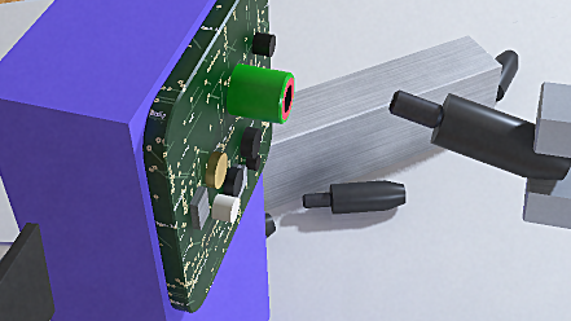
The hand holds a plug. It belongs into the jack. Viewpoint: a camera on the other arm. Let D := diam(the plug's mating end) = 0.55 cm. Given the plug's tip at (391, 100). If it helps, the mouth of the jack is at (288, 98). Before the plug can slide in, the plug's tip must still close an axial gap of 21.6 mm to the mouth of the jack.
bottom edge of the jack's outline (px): (285, 112)
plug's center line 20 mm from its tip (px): (480, 132)
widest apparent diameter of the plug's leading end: 18 px
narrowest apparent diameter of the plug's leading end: 1 px
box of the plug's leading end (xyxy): [388, 92, 394, 108]
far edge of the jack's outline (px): (291, 99)
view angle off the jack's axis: 77 deg
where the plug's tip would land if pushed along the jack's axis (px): (295, 83)
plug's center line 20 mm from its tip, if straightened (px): (486, 117)
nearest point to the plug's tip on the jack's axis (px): (386, 116)
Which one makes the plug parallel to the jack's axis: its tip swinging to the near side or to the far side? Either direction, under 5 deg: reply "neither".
far side
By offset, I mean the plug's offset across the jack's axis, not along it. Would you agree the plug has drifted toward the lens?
No
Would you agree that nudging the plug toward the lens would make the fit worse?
No
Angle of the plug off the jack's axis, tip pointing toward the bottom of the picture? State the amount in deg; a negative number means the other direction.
-10
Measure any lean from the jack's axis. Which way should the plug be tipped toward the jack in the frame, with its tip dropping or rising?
dropping
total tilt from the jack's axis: 14 deg
